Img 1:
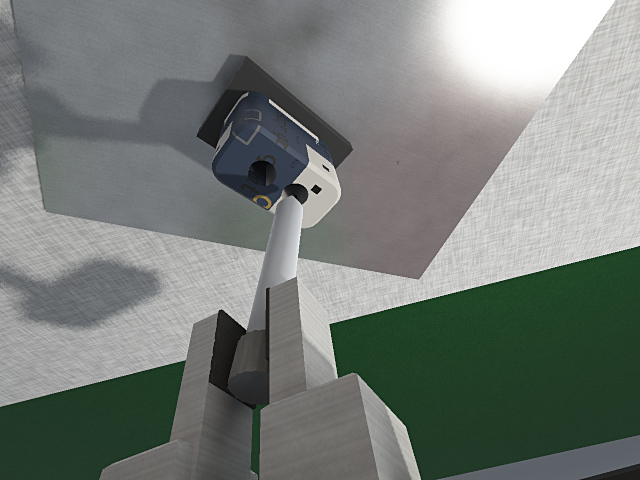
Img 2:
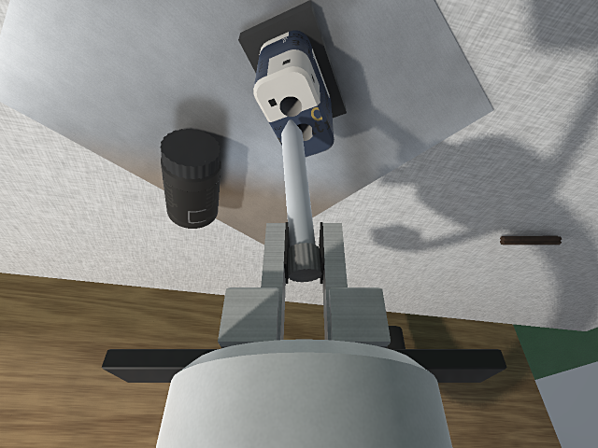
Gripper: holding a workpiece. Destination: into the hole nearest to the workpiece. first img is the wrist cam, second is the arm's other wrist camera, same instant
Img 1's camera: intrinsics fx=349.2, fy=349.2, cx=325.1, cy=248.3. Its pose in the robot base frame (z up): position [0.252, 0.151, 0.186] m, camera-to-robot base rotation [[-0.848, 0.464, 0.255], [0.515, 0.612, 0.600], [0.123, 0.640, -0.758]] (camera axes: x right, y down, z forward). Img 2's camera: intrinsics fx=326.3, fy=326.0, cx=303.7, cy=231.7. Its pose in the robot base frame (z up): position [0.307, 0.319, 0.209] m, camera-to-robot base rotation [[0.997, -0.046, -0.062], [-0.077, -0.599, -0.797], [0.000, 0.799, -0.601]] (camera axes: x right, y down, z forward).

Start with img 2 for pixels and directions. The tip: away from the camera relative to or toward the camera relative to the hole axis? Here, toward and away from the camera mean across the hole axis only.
away

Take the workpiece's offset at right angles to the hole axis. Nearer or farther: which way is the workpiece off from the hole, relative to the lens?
Farther

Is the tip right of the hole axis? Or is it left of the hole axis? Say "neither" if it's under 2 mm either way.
neither

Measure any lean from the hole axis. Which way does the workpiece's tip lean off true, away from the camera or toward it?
Toward

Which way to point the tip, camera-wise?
Away from the camera.

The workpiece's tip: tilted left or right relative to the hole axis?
left

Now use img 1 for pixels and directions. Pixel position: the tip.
(291, 198)

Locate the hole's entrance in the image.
(295, 195)

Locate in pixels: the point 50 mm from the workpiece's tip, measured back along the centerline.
(277, 277)

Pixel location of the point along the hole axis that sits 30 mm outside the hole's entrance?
(299, 236)

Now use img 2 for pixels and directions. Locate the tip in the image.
(290, 121)

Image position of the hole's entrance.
(290, 106)

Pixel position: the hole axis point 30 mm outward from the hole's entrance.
(289, 142)

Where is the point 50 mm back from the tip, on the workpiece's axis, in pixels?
(298, 199)

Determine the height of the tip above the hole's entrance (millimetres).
8 mm

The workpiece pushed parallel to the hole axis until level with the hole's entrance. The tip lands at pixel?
(291, 113)

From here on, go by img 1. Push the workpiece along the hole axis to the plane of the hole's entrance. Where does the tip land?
(290, 188)

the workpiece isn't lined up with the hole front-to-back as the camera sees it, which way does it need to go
back, away from the camera

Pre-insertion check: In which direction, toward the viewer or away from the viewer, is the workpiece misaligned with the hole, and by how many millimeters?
Toward the viewer, 3 mm

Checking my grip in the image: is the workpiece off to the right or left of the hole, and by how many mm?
Left, 2 mm

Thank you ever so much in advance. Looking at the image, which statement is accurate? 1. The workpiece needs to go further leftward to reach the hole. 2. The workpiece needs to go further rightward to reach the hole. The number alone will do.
2
